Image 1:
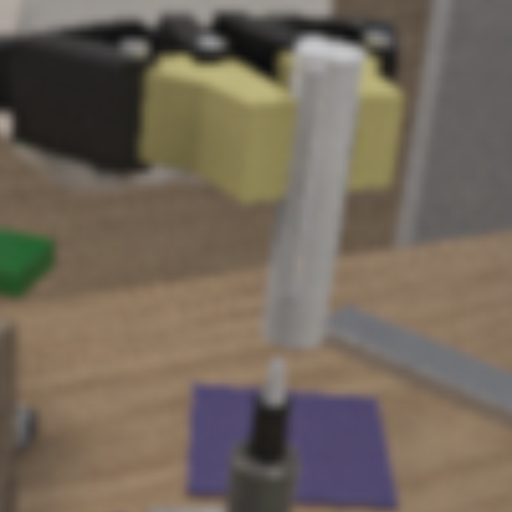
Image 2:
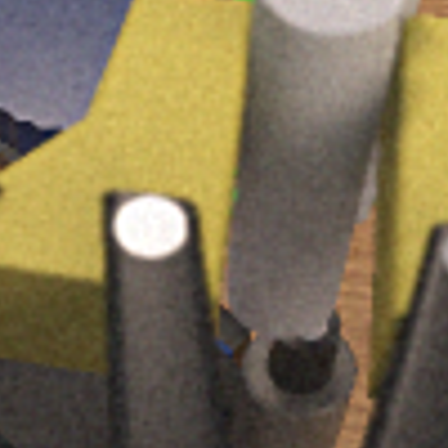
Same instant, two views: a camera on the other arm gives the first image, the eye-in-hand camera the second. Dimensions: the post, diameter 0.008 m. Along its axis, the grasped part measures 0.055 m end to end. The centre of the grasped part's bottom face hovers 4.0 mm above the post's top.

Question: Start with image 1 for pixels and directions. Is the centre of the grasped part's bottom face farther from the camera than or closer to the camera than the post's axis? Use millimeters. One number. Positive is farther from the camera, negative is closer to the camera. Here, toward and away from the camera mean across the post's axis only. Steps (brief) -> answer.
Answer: Image 1: leading end at [292, 334], post at [278, 362]
Image 2: leading end at [281, 291], post at [316, 293]
Let g be the gap along the axis, d the offset away from image 1's camera, and s the offset to the right in image 1
s ≈ 1.9 mm
In image 1 it looks 5.4 mm out along the axis: 0.87 g + 0.49 d = 5.4
In image 2 it looks -0.5 mm out along the axis: 0.45 g - 0.79 d + 0.42 s = -0.5
Solving: g = 4.0 mm, d = 3.9 mm
Answer: 3.9
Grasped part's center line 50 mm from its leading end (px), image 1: [326, 77]
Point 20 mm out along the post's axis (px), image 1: [291, 265]
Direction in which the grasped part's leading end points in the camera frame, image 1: [-0.11, 0.90, 0.42]
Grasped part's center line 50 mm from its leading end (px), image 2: [326, 12]
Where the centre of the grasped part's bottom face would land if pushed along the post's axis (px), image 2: [278, 307]
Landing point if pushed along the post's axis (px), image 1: [289, 353]
